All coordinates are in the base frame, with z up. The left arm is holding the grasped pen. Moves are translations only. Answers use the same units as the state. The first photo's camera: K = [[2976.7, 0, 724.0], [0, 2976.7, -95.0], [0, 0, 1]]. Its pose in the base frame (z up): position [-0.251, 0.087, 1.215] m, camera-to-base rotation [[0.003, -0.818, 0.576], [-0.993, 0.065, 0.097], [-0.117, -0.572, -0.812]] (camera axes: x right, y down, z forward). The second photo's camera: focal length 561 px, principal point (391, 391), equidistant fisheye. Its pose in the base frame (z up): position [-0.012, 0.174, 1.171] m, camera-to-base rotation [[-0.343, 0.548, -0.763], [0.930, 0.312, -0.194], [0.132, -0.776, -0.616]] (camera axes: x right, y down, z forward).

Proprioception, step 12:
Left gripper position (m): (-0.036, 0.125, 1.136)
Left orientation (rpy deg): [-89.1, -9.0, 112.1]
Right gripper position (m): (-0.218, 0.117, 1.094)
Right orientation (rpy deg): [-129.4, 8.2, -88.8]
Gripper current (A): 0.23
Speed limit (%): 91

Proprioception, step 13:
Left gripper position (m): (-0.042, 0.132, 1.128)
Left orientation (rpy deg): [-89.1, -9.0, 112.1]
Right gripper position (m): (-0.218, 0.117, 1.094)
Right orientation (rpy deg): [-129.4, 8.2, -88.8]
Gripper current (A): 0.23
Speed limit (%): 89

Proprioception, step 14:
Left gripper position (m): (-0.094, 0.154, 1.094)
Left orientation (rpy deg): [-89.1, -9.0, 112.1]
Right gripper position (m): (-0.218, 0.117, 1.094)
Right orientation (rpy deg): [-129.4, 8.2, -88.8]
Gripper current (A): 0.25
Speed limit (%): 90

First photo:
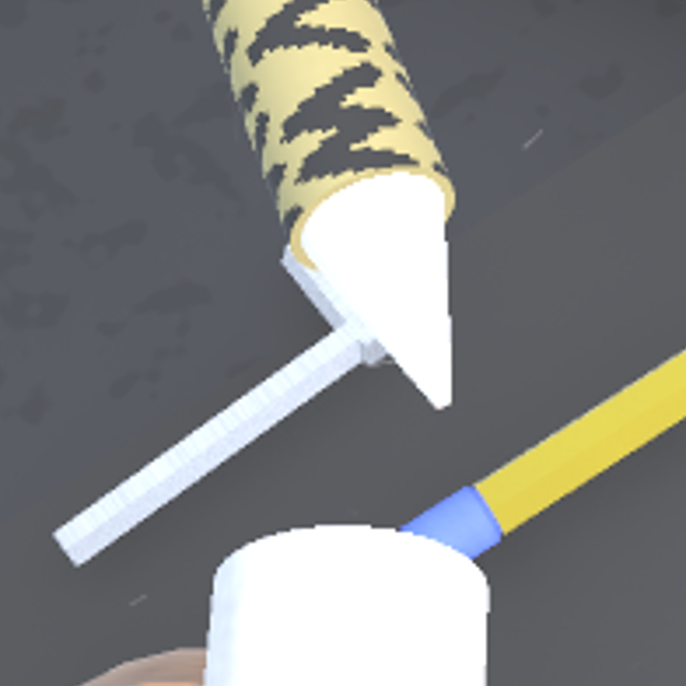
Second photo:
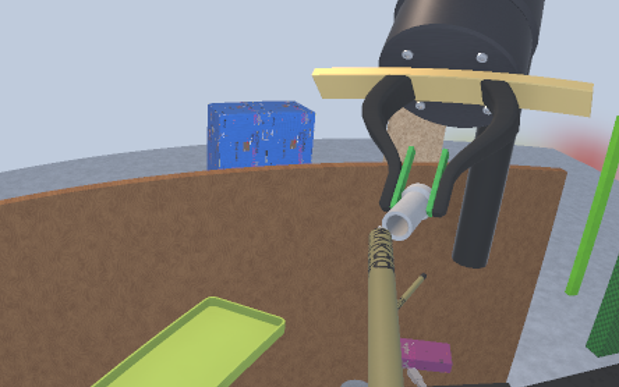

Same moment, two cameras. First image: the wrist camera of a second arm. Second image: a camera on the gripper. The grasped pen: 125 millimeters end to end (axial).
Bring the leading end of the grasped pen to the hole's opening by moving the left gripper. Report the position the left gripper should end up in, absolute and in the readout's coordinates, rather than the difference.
(-0.102, 0.158, 1.093)
